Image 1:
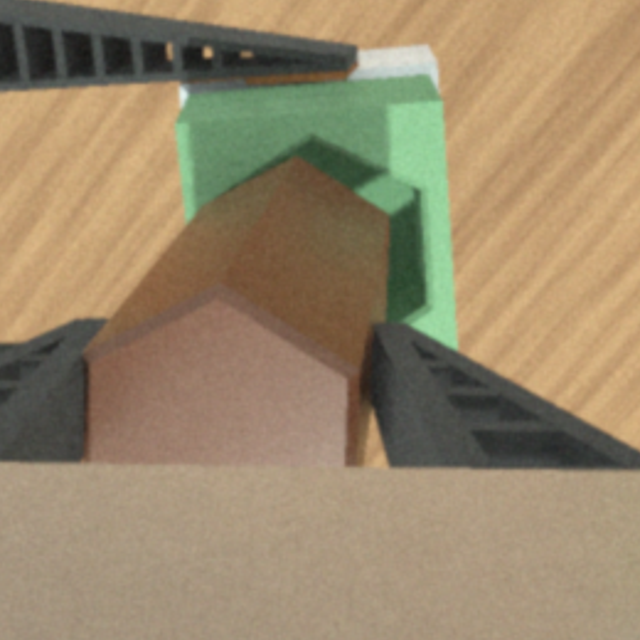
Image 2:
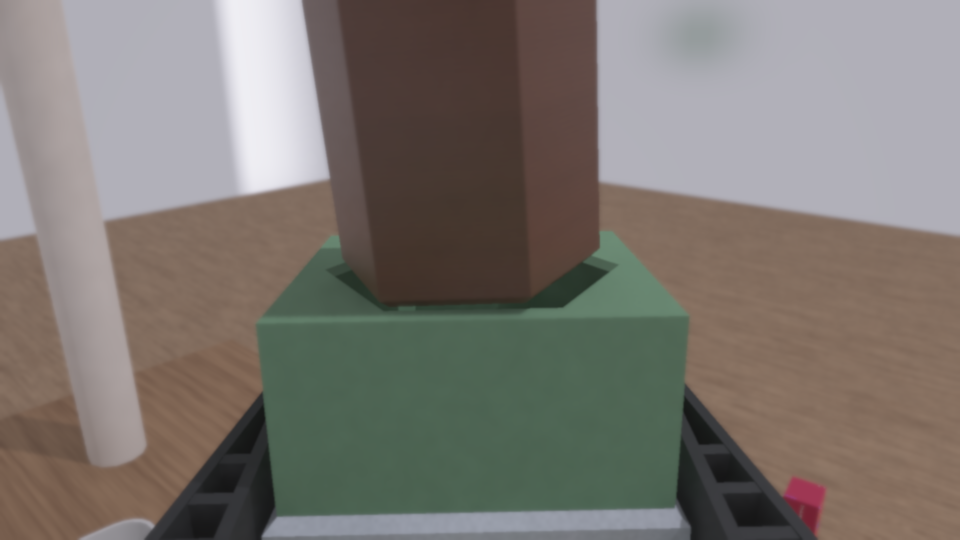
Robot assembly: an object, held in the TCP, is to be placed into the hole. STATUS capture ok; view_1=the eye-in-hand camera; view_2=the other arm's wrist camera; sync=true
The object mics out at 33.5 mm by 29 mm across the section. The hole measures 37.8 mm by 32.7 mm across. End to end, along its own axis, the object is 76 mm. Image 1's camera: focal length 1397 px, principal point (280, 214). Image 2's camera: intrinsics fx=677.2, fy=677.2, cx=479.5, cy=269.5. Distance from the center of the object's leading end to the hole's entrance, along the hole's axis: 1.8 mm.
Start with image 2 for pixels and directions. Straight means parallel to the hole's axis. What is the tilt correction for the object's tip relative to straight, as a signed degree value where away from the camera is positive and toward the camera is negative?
-5°
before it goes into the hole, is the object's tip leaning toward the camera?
no
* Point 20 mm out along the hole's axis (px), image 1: (321, 299)
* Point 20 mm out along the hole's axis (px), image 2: (469, 117)
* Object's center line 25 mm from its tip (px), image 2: (451, 61)
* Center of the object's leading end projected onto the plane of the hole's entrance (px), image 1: (294, 257)
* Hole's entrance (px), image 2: (472, 267)
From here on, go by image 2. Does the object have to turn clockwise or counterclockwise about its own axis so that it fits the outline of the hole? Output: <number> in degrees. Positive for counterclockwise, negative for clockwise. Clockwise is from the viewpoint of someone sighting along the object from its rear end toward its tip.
6
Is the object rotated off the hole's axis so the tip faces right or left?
Right
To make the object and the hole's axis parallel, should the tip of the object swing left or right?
Left
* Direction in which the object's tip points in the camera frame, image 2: [0.08, 0.93, 0.36]
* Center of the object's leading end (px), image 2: (469, 262)
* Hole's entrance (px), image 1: (320, 257)
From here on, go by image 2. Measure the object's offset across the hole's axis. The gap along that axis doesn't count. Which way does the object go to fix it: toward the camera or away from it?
Away from the camera, 4.0 mm.
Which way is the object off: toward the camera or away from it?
Toward the camera, 4.0 mm.
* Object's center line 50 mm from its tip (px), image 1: (251, 361)
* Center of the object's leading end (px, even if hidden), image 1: (294, 260)
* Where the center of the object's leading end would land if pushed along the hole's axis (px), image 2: (469, 275)
